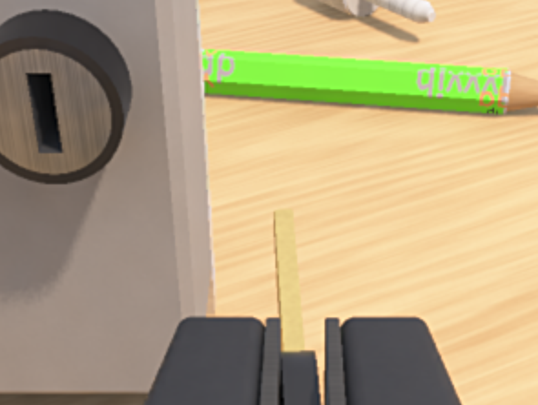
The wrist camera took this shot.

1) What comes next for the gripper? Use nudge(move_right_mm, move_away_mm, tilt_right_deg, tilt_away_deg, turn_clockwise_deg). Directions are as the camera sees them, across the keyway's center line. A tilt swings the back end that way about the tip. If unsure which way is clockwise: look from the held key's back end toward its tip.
nudge(-27.9, -3.7, -4, -4, 0)
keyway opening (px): (44, 113)
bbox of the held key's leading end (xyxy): [273, 216, 291, 235]
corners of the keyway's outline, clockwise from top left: (25, 73), (51, 73), (63, 152), (38, 152)
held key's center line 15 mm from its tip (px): (289, 311)
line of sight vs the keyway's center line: 28 deg
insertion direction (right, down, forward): [0.00, -0.66, 0.76]
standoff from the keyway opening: 6.4 mm
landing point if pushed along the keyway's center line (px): (283, 197)
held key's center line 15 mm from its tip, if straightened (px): (280, 302)
